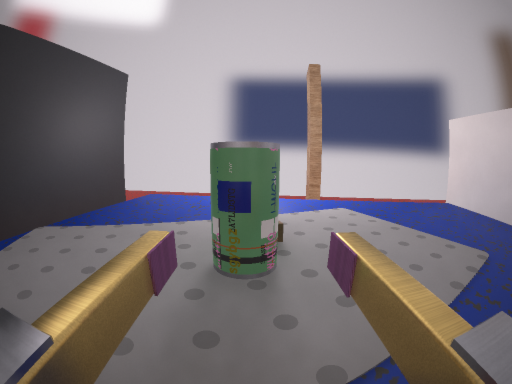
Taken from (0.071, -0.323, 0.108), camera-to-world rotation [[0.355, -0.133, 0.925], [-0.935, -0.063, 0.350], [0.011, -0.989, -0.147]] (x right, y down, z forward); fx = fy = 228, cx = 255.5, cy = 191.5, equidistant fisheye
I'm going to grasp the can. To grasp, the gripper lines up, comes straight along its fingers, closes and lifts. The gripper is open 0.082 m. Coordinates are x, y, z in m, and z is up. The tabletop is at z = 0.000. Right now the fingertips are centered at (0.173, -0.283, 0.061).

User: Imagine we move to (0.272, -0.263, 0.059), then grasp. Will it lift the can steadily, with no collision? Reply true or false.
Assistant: false

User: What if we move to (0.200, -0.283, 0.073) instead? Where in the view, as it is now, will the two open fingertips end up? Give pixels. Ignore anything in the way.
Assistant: (202, 215) and (333, 216)

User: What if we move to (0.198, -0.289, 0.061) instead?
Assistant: (209, 237) and (340, 236)

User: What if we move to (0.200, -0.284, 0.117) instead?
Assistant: (201, 143) and (337, 145)

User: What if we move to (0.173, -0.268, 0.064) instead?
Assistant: (155, 237) and (301, 241)

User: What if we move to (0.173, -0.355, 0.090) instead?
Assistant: (319, 208) and (458, 205)

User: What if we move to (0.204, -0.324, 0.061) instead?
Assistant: (266, 241) and (389, 236)

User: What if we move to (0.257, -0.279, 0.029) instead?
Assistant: (236, 248) and (326, 247)
